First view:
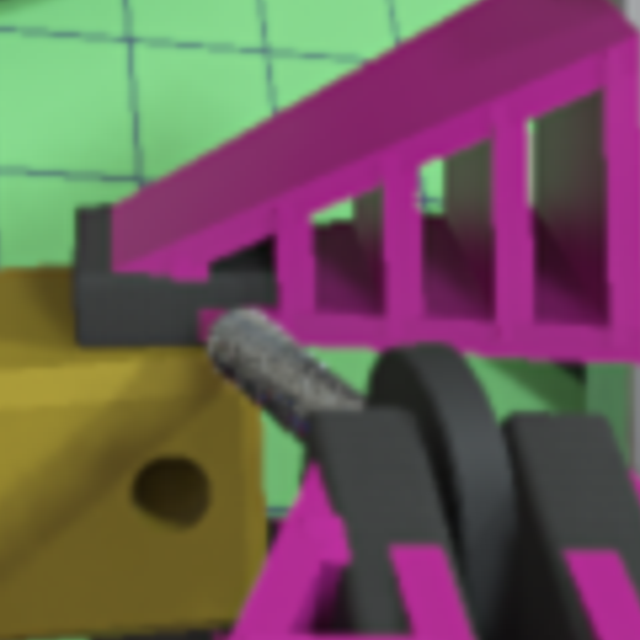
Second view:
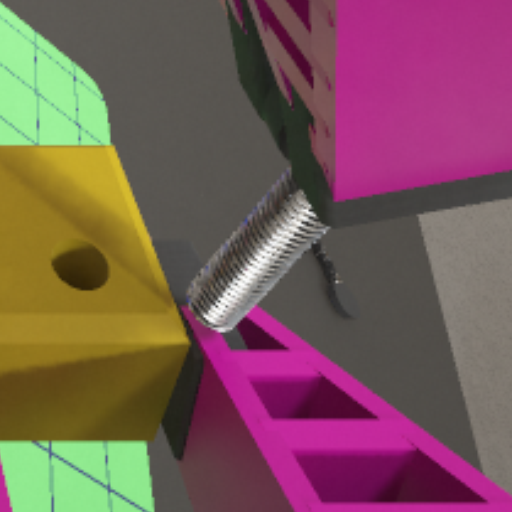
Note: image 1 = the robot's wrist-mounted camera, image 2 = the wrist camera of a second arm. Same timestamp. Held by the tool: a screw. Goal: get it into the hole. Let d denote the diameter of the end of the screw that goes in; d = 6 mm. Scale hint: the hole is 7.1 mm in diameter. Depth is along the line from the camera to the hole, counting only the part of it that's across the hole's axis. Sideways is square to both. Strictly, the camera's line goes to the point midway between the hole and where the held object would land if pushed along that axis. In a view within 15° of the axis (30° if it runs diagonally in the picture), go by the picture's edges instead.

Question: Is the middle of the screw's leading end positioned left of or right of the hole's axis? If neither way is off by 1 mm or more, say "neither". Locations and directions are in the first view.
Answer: right
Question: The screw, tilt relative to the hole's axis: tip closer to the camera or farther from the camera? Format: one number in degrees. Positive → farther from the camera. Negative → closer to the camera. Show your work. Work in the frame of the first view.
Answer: Tip at (239, 342)
30 mm back along its center line: (388, 468)
If it were straight, that would be at (334, 535)
The difference has a component of 35.9 px closer to the camera
At about 13.87 px/mm, that's 35.9 / 13.87 = 2.6 mm
Its back end leans asin(2.6 / 30) = 5° that way, so its tip points farther from the camera
=> 5
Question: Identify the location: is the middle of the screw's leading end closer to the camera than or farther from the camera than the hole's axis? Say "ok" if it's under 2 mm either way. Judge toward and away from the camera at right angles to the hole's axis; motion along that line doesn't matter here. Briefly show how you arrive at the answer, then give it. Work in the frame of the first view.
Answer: The first view: tip at (239, 342), hole at (170, 494)
The second view: tip at (210, 306), hole at (79, 264)
Let g be the gap along the axis, d the offset away from the first view's camera, and s the offset to the right in the first view
s ≈ 10.3 mm
In the first view it looks -9.2 mm out along the axis: 0.5 g + 0.86 d - 0.05 s = -9.2
In the second view it looks 1.1 mm out along the axis: 0.61 g - 0.57 d - 0.55 s = 1.1
Solving: g = 1.1 mm, d = -10.7 mm
=> closer
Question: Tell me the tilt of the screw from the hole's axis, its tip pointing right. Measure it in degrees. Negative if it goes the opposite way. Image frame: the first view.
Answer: -10
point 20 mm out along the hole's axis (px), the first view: (218, 634)
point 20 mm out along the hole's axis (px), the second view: (107, 152)
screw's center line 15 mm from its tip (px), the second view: (269, 240)
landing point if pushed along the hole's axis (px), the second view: (208, 312)
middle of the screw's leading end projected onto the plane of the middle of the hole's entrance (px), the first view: (236, 336)
